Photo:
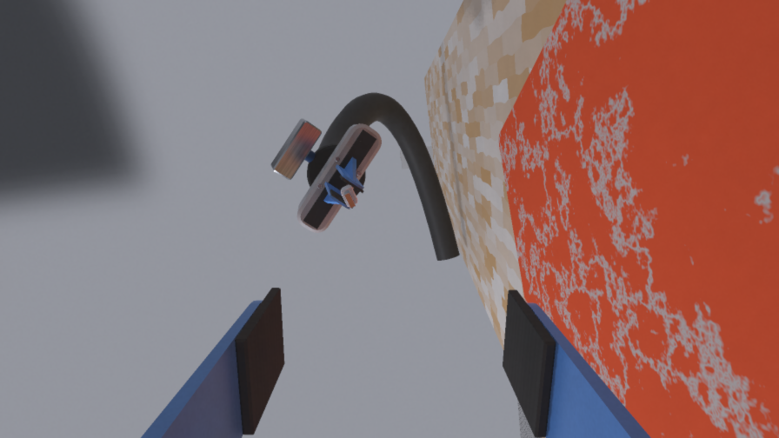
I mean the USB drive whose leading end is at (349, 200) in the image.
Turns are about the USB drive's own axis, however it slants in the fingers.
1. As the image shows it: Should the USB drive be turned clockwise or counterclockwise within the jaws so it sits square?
counterclockwise
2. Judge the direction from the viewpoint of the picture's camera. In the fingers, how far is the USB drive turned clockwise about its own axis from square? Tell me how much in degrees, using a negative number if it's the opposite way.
32
